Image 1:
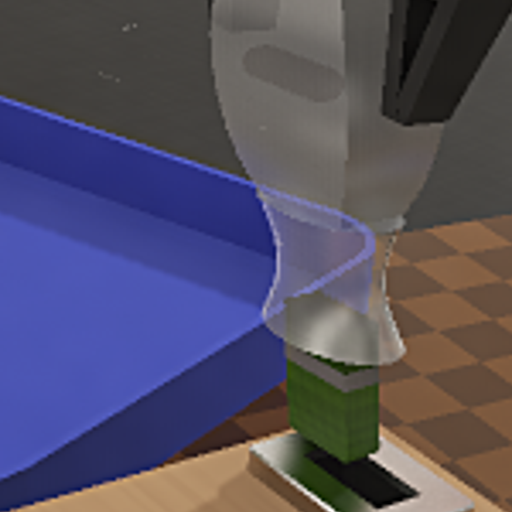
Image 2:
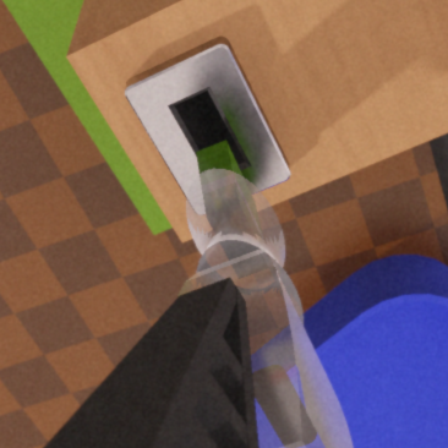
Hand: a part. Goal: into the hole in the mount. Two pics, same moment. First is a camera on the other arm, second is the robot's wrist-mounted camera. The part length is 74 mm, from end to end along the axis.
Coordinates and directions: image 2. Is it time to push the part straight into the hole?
No. Tilt the part's rear end 5.6° left and 5.1° toward the camera, pivoting on its tip. Roll it 4.0° counterclockwise, as seen from its rear end. Move the part 2.7 mm left and 7.4 mm toward the camera. Then push it straight in.

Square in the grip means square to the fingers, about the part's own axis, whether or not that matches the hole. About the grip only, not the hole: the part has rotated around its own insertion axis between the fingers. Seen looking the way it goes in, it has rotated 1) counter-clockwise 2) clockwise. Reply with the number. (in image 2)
2

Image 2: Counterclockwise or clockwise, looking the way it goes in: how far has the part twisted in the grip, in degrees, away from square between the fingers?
clockwise, 3.8 degrees
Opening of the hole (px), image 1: (361, 474)
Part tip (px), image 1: (333, 440)
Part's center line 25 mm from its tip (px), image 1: (330, 281)
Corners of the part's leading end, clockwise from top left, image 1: (290, 427), (322, 418), (377, 452), (345, 462)
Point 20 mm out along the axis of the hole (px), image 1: (376, 353)
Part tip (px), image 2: (225, 175)
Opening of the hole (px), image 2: (210, 136)
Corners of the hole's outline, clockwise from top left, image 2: (174, 107), (207, 92), (245, 164), (213, 177)
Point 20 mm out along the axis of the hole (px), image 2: (211, 191)
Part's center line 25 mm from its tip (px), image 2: (242, 259)
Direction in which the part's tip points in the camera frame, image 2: [-0.14, -0.70, 0.70]
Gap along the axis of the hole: 1.6 mm
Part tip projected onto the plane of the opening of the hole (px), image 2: (225, 171)
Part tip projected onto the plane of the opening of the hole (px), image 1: (332, 449)

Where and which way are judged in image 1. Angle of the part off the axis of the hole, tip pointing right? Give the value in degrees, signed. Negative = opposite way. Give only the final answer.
6.8

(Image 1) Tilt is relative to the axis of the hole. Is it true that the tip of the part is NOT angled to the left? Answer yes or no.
yes
